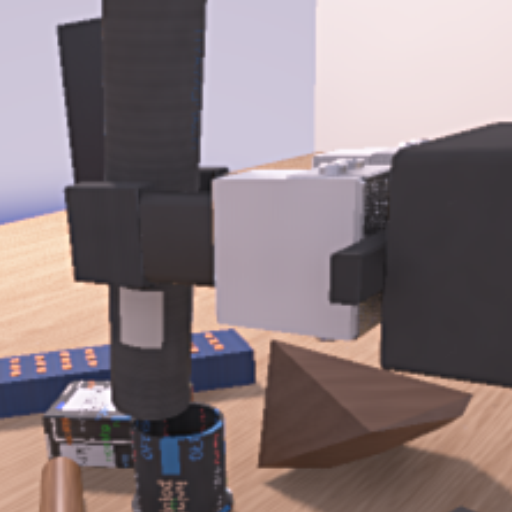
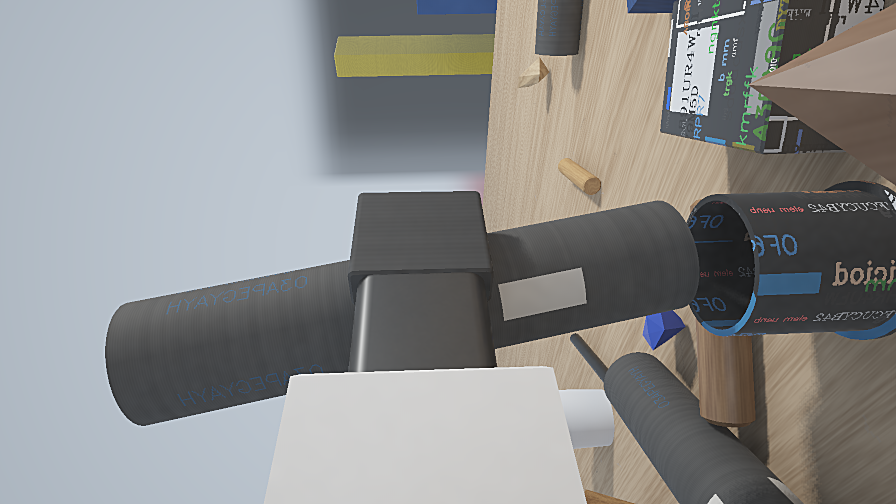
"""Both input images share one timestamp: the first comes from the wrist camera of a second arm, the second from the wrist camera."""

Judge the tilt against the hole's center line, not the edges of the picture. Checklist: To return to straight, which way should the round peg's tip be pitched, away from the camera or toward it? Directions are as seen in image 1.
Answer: The tip should be pitched 9° toward the camera.
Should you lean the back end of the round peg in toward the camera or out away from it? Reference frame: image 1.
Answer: away
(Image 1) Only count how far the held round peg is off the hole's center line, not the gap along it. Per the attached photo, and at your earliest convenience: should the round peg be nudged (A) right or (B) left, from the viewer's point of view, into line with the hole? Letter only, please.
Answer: A
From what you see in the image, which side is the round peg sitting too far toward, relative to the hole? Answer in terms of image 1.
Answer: The left
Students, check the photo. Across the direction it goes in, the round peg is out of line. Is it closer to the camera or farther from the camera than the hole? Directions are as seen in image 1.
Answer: Farther
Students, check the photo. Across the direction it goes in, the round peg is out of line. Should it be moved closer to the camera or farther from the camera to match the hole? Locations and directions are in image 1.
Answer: Closer
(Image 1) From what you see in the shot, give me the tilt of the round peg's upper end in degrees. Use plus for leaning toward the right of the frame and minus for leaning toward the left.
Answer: 5°
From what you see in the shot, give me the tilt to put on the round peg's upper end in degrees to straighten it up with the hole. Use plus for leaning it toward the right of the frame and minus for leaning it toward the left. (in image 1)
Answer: -5°
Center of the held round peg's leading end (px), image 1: (150, 398)
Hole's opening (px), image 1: (176, 419)
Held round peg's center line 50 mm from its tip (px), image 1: (151, 252)
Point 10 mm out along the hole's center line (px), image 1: (175, 391)
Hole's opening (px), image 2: (714, 264)
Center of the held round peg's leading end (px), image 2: (665, 254)
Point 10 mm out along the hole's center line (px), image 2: (670, 266)
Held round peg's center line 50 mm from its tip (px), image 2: (459, 296)
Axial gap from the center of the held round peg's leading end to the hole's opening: 7 mm
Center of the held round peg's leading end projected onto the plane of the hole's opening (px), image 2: (695, 253)
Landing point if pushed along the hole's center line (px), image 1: (151, 418)
